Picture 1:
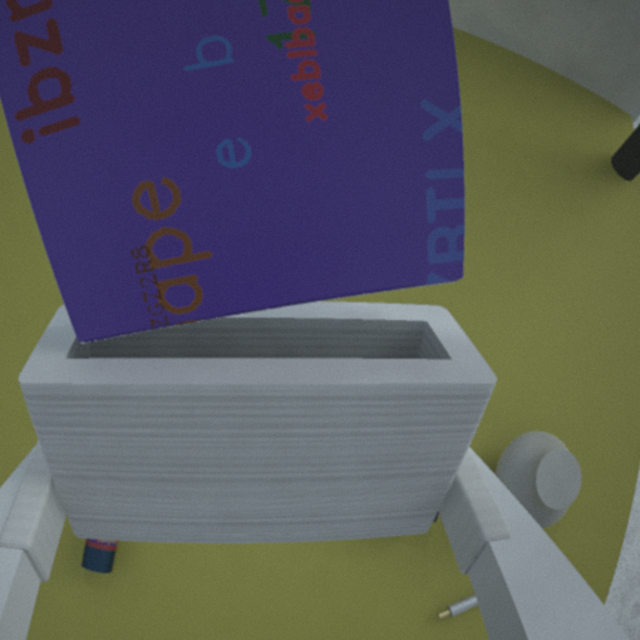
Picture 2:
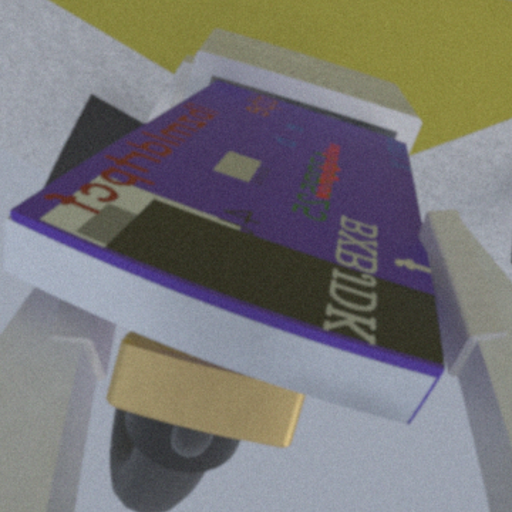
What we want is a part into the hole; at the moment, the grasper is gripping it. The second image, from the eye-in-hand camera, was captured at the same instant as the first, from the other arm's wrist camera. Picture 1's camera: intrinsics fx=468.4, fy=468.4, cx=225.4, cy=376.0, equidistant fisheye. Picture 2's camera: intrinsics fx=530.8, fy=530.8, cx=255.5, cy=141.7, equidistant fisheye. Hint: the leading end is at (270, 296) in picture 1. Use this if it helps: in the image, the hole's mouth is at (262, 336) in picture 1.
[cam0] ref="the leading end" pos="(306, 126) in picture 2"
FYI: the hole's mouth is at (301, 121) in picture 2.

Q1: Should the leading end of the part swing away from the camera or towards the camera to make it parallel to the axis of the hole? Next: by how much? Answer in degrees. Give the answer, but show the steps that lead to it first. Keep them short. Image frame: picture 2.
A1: Leading end at (306, 126)
50 mm back along its center line: (280, 179)
If it were straight, that would be at (313, 200)
The difference has a component of 22.2 px towards the camera
At about 3.74 px/mm, that's 22.2 / 3.74 = 5.9 mm
Its tail end leans asin(5.9 / 50) = 7° that way, so its leading end points away from the camera
Answer: 7° towards
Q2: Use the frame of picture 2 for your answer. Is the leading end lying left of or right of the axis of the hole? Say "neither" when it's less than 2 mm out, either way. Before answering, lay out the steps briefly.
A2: Leading end at (306, 126), hole at (301, 121)
Gap along the axis ≈ 7.1 mm
Pushed straight in, it lands at (305, 119)
Its miss has a component of 4.4 px right
Scale that way ≈ 2.96 px/mm
Offset = 4.4 / 2.96 = 1.5 mm
Answer: neither
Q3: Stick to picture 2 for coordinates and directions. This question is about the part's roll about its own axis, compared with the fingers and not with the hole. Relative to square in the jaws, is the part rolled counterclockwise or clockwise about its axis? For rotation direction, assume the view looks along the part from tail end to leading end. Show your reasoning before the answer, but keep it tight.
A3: Across its leading end, its midline runs from (214, 96) to (398, 157)
Square in the fingers, that would run from (212, 119) to (404, 134)
So it's rolled about 15° clockwise
Answer: Clockwise
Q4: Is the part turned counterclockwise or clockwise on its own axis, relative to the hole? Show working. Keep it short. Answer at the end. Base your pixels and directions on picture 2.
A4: Across its leading end, its midline runs from (214, 96) to (398, 157)
Matched to the hole, that would run from (215, 94) to (397, 160)
So it's rolled about 2° counterclockwise
Answer: Counterclockwise
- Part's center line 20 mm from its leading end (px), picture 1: (251, 179)
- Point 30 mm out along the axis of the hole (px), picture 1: (269, 161)
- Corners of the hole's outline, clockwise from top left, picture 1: (84, 319), (426, 321), (452, 359), (65, 358)
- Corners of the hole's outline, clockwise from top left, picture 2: (211, 74), (398, 132), (384, 165), (201, 111)
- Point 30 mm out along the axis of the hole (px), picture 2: (303, 157)
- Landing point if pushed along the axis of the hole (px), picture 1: (268, 332)
